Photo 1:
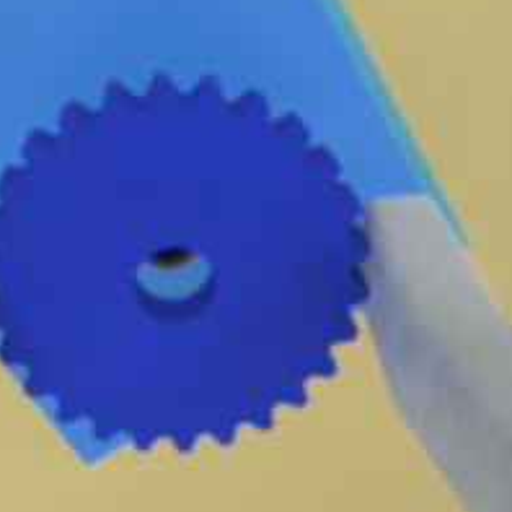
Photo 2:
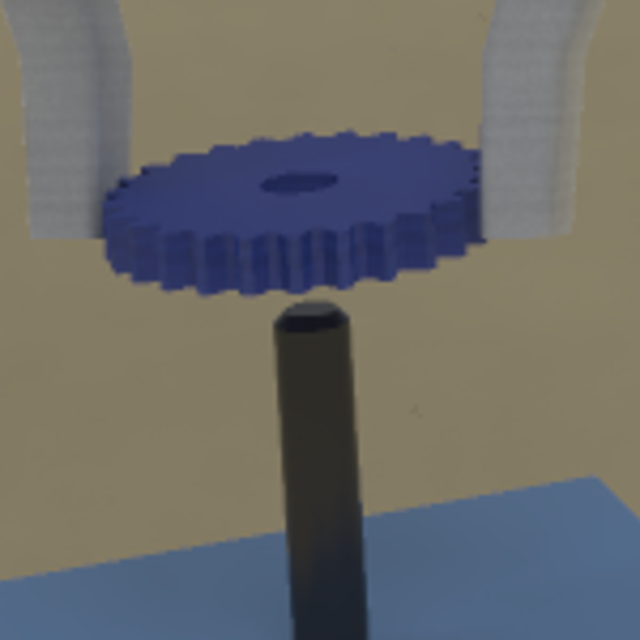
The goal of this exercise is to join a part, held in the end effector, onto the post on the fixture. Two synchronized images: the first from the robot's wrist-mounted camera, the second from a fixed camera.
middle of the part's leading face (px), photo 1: [172, 263]
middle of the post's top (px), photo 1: [167, 240]
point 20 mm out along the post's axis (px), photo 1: [170, 291]
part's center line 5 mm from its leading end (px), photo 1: [173, 276]
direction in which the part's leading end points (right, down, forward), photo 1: [-0.03, -0.43, 0.90]
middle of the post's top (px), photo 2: [310, 308]
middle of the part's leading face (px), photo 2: [302, 238]
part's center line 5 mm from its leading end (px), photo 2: [300, 203]
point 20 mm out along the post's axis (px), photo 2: [302, 169]
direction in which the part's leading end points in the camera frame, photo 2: [0.04, 0.99, 0.13]
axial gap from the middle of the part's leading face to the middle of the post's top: 10.1 mm
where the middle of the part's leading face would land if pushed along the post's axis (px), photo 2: [307, 308]
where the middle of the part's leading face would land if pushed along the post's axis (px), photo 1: [170, 239]
